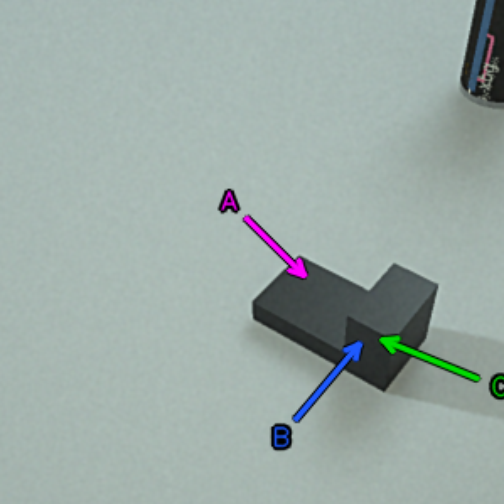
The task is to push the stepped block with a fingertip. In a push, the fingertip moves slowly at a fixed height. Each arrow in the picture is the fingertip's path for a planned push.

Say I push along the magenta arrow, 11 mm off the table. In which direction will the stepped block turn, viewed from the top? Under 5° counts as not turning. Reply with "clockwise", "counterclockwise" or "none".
none
